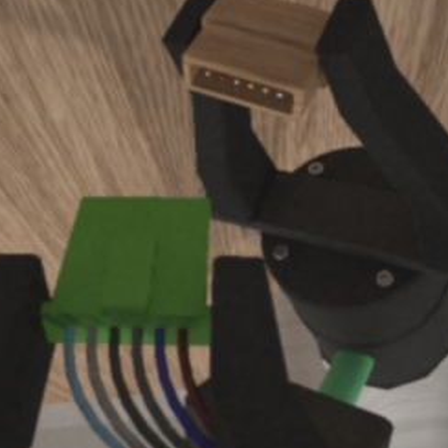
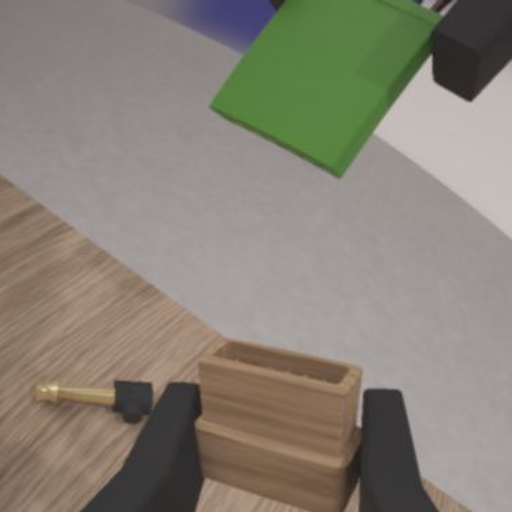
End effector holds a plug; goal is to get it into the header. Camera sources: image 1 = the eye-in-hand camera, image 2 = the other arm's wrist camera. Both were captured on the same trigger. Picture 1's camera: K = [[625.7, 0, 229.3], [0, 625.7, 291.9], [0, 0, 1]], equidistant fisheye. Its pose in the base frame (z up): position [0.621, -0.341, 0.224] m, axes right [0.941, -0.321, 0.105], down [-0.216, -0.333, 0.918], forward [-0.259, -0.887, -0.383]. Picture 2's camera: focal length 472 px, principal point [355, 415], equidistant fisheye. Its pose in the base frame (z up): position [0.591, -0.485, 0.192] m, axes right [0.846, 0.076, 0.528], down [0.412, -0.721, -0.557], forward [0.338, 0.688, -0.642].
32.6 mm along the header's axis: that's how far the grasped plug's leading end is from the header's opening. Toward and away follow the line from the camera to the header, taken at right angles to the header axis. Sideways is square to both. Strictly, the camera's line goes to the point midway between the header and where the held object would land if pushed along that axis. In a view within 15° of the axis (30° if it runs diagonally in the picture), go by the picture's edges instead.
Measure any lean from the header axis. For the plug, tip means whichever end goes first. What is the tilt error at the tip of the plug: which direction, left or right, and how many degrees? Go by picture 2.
Left, 29°
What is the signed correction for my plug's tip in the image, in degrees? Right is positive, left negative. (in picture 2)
29°
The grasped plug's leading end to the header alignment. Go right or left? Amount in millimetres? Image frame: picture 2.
Right, 2 mm
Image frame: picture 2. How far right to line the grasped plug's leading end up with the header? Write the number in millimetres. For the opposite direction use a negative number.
2
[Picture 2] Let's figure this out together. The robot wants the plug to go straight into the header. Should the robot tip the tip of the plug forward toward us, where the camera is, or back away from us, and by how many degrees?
Back away from us, 7 degrees.
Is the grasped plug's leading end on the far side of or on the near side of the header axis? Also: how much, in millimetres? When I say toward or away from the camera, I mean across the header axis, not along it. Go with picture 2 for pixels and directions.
Far side, 2 mm
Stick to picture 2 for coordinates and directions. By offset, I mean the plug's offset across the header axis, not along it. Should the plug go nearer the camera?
Yes
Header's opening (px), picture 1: [240, 89]
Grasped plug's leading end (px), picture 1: [145, 209]
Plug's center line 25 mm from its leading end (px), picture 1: [127, 321]
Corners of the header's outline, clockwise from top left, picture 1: [188, 63], [294, 93], [292, 116], [190, 85]
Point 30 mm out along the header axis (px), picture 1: [168, 205]
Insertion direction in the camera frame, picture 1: [0.41, -0.81, 0.42]
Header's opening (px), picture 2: [279, 361]
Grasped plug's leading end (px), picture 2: [272, 141]
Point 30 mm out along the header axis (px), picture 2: [287, 160]
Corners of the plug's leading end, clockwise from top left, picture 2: [206, 106], [332, 170], [340, 181], [223, 118]
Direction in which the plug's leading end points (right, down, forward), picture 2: [-0.54, 0.79, 0.30]
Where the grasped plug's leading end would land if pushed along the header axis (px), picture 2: [265, 355]
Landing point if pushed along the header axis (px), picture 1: [227, 82]
